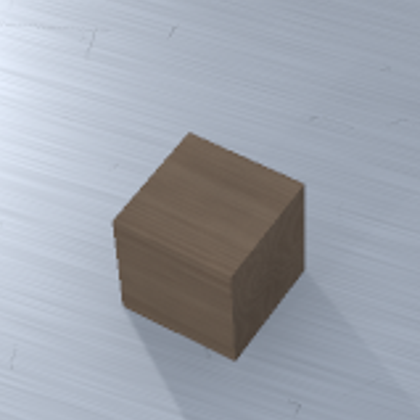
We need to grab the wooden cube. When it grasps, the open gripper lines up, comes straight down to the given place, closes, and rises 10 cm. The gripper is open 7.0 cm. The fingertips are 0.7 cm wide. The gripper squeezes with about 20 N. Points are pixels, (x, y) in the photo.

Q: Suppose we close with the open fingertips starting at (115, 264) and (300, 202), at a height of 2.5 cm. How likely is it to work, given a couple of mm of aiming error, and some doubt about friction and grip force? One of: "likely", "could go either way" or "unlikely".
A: could go either way
